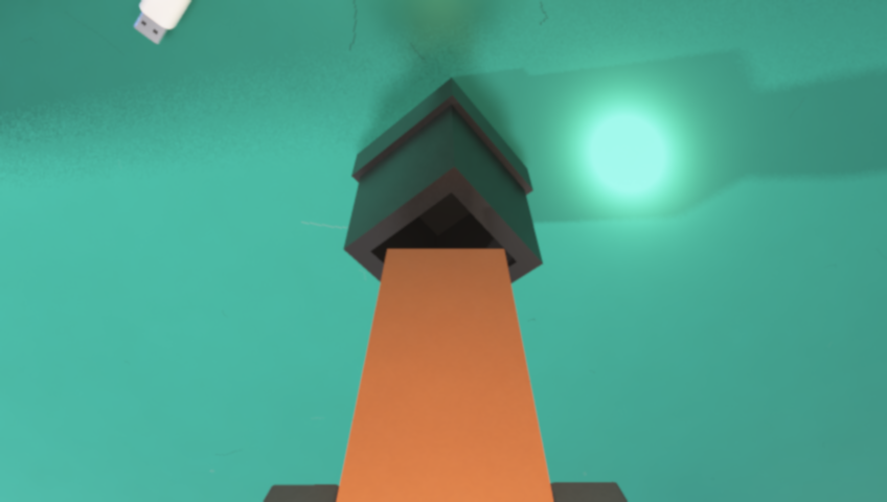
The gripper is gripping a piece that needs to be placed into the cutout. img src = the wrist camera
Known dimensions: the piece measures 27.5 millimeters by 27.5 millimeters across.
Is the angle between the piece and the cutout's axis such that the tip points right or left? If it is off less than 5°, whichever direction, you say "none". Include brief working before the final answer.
Tip at (445, 296)
50 mm back along its center line: (445, 445)
If it were straight, that would be at (448, 473)
The difference has a component of 2.9 px left
At about 5.7 px/mm, that's 2.9 / 5.7 = 0.5 mm
Its back end leans asin(0.5 / 50) = 1° that way, so its tip points right
Final answer: none
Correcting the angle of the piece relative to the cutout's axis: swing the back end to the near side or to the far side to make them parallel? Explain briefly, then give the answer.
If it were straight, the piece would be seen about 39° from end-on
It's seen about 31° from end-on
Its back end leans 39 - 31 = 8° to the near side, so its tip points to the far side
Final answer: Far side
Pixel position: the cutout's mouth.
(444, 256)
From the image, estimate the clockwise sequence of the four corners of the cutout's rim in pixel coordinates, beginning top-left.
(370, 251), (451, 192), (517, 261), (437, 312)
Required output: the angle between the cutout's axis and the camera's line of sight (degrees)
35
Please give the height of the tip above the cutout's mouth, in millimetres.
15.9
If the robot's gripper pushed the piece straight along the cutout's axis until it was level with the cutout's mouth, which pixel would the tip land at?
(445, 259)
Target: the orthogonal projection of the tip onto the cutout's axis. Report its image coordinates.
(444, 293)
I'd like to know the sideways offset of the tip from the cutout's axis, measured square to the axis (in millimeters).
0.9
